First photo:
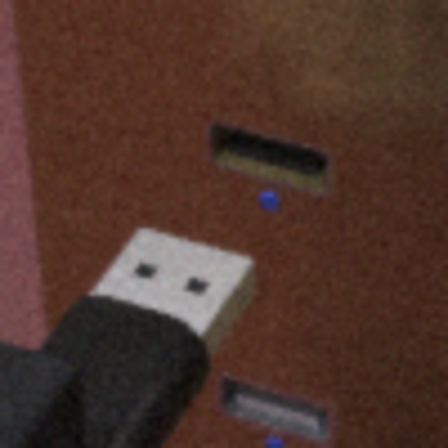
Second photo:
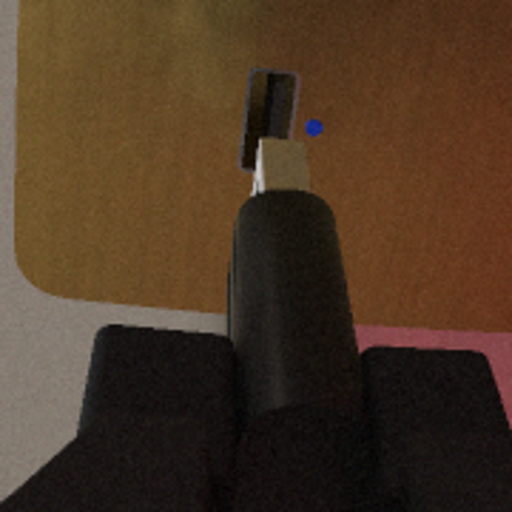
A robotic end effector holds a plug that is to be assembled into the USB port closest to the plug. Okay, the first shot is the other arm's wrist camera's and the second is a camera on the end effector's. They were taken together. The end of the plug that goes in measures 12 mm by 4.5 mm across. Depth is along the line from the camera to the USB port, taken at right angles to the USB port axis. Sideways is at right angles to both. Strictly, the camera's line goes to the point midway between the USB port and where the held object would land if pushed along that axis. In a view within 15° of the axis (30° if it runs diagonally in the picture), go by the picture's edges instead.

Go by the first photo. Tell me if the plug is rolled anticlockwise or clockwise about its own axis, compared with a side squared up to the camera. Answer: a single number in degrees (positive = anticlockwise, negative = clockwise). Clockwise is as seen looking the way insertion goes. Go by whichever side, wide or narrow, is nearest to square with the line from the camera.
28
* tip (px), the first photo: (198, 259)
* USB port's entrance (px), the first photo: (269, 158)
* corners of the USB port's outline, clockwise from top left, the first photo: (211, 121), (328, 153), (328, 194), (212, 162)
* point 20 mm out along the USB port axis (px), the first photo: (181, 281)
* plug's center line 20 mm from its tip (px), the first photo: (102, 395)
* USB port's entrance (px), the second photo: (268, 122)
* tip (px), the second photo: (274, 190)
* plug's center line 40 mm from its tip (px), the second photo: (296, 471)
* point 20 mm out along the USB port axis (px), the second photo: (275, 208)
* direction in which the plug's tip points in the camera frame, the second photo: [0.05, -0.39, 0.92]
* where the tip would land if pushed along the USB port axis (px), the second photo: (269, 122)
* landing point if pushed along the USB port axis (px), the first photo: (270, 158)
